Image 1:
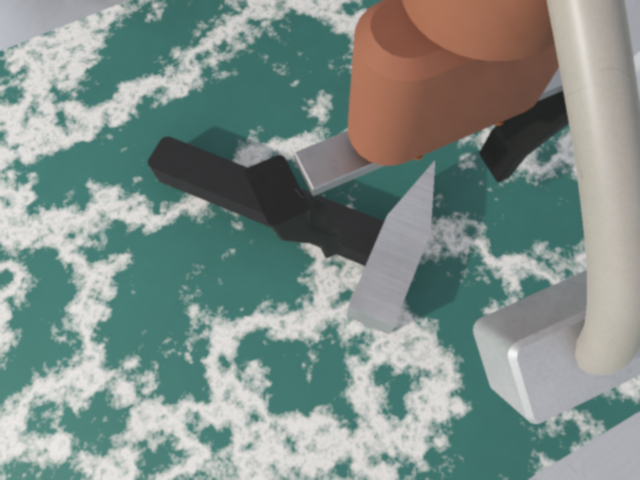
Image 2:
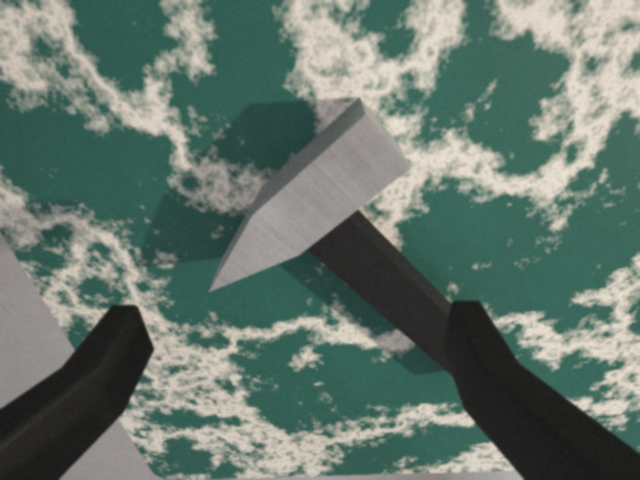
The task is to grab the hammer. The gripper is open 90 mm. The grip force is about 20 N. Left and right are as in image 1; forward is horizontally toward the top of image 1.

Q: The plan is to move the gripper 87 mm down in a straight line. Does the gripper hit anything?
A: No
